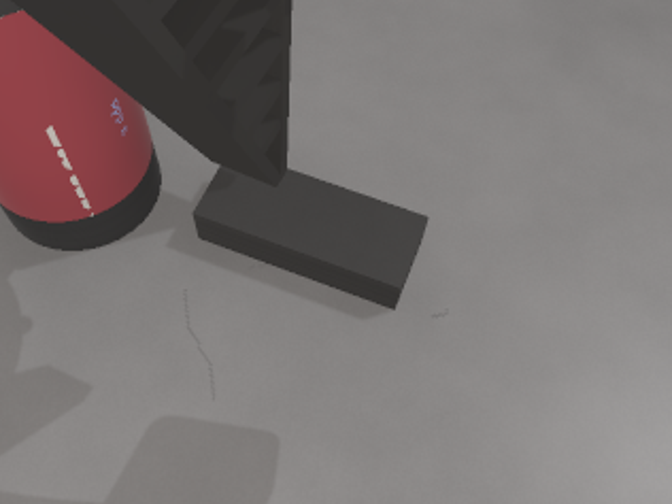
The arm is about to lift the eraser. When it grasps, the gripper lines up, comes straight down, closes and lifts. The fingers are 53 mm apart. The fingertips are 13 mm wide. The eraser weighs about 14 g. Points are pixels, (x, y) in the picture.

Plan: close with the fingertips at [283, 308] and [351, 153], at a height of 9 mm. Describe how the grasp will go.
It's held firmly, and lifts cleanly.
